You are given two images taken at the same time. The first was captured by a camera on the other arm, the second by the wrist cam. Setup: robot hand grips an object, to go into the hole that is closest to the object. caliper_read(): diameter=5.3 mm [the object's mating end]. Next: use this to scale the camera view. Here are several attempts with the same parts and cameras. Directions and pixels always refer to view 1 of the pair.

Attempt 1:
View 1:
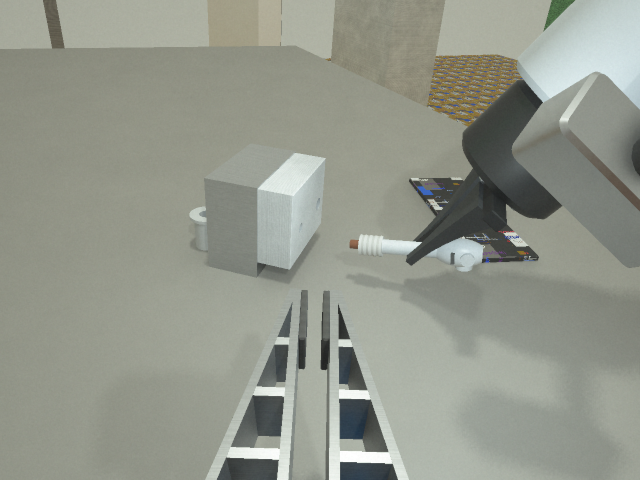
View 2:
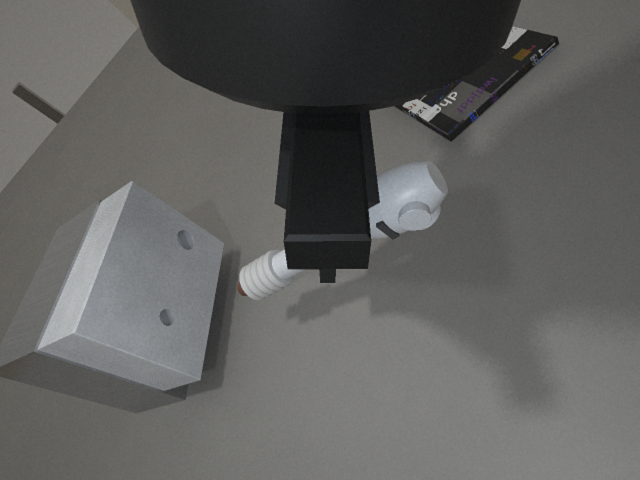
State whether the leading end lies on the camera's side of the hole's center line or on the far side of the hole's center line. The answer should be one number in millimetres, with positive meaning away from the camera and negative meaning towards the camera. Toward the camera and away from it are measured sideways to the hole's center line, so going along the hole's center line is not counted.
6.7
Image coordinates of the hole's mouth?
(300, 227)

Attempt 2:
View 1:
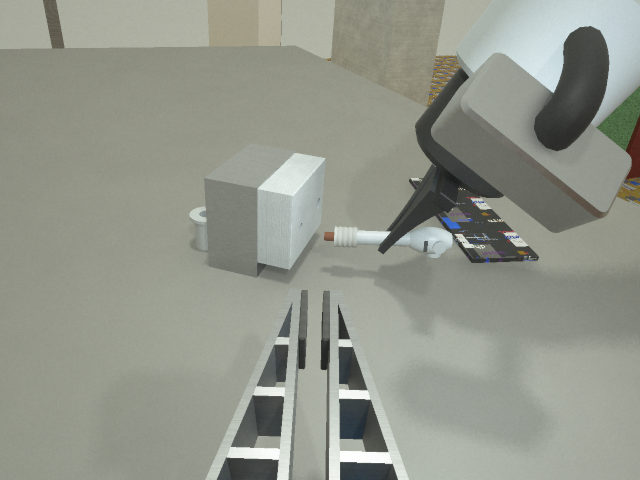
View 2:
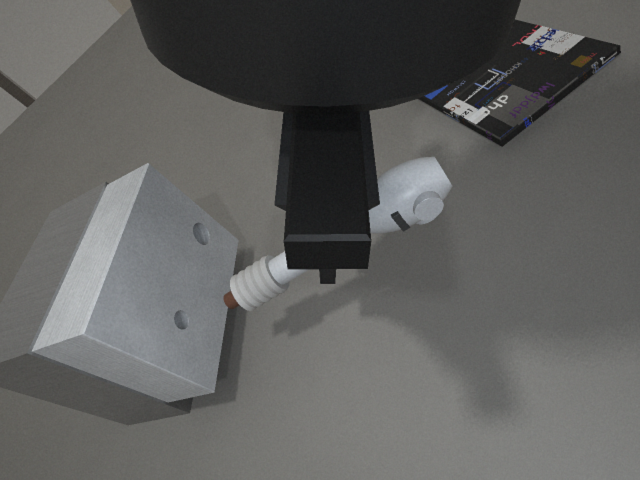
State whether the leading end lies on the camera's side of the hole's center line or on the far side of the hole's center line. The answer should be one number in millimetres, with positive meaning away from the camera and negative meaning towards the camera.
7.0
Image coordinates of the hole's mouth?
(300, 227)

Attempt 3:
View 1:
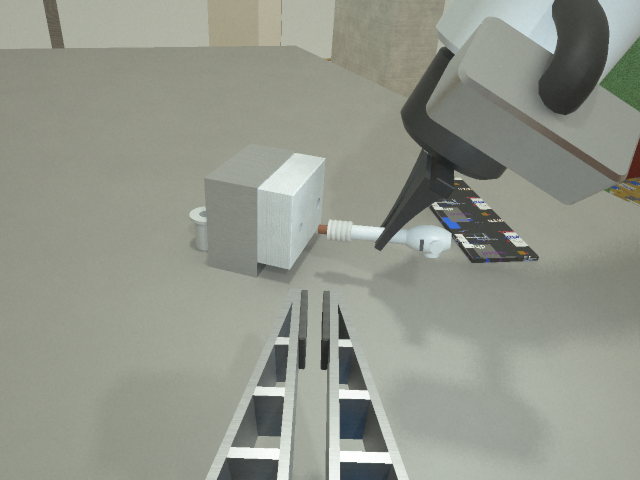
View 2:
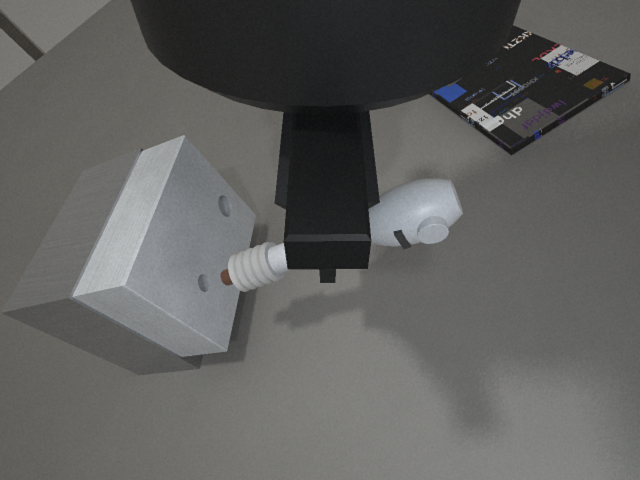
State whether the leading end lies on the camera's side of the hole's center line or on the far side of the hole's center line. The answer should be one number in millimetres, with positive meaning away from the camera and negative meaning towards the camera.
-2.8
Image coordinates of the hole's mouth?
(300, 227)

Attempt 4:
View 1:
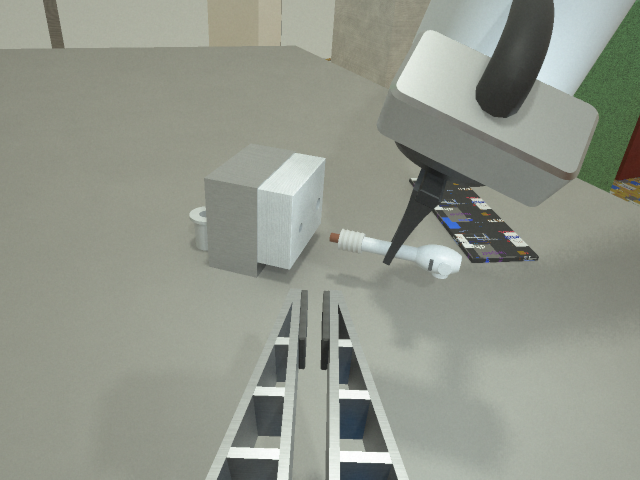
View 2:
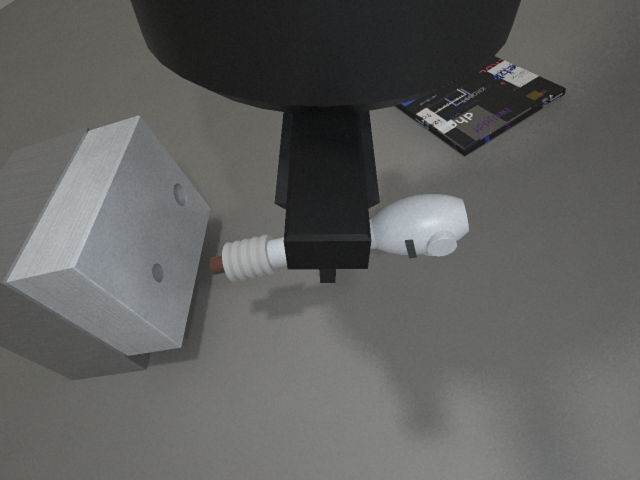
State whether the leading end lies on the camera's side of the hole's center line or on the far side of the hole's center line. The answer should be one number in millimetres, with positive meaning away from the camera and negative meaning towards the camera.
0.5
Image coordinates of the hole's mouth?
(300, 227)

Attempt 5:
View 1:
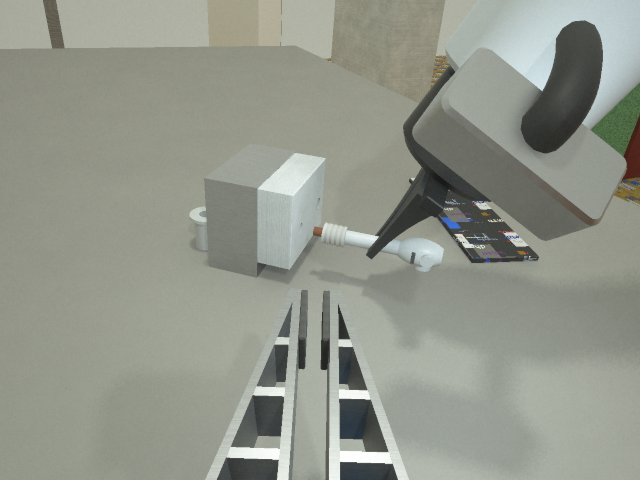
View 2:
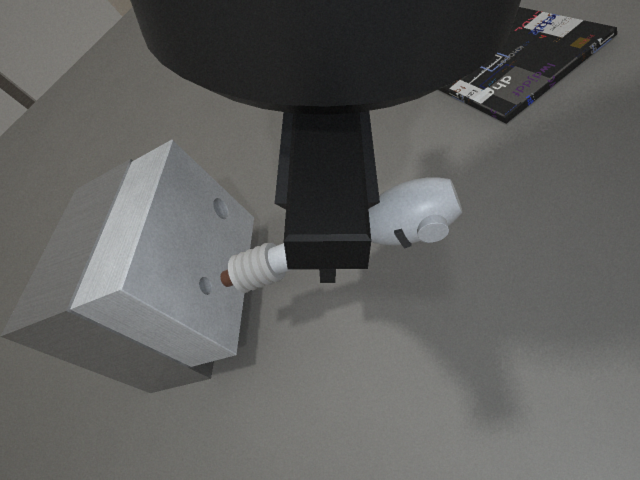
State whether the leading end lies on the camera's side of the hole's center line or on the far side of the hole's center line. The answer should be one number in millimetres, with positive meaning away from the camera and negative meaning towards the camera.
-0.2
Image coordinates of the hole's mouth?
(300, 227)
